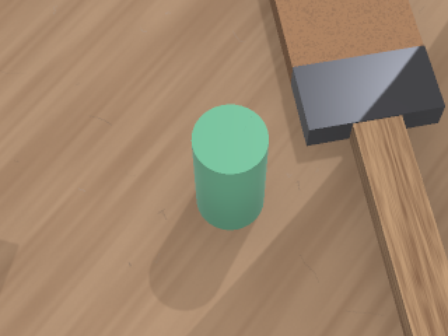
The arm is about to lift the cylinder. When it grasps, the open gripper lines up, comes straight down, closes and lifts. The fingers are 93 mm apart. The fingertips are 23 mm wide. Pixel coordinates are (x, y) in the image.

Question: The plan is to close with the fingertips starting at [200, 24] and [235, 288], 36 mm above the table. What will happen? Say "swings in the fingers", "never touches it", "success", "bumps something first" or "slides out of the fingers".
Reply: success
